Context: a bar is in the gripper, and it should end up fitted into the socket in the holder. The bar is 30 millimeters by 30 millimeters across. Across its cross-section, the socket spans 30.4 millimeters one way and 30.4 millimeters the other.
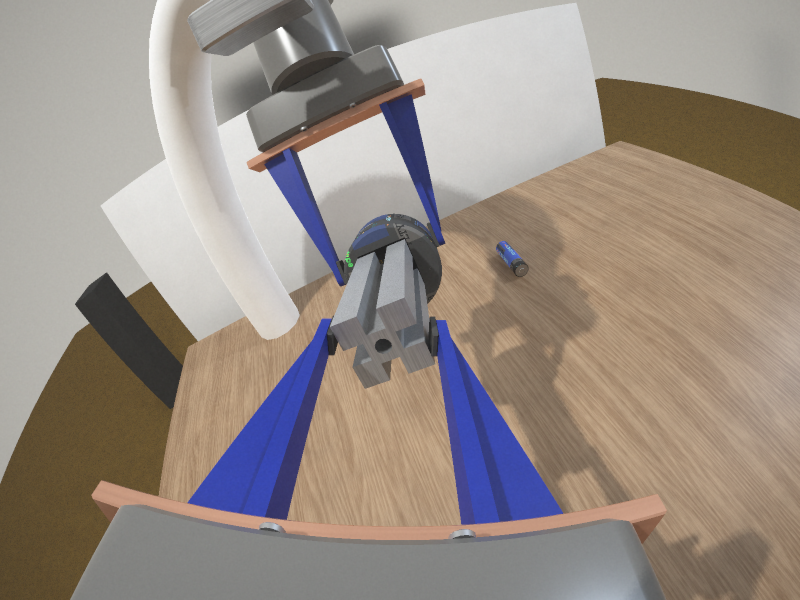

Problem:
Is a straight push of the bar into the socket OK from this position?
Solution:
Yes. It's lined up and straight, so guide it straight in.
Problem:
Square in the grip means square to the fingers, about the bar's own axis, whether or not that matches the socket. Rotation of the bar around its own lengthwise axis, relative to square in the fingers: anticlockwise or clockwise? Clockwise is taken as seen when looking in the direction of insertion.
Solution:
Anticlockwise
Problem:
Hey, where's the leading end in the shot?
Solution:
(391, 271)
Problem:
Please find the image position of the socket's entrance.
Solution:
(391, 270)
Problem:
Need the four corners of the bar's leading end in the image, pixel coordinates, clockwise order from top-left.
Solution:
(357, 259), (404, 239), (424, 284), (378, 302)
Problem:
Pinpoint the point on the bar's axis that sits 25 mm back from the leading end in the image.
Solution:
(389, 286)
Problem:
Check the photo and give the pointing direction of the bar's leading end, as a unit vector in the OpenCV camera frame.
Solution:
[0.01, -0.36, 0.93]
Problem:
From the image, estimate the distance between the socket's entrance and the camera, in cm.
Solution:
22.9 cm
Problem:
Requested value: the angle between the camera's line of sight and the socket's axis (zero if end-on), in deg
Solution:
17.4
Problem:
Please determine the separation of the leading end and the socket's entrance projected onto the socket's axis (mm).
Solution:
3.7
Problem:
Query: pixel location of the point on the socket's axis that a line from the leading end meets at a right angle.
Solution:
(391, 271)
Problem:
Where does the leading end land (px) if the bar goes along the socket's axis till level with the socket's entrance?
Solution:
(391, 270)
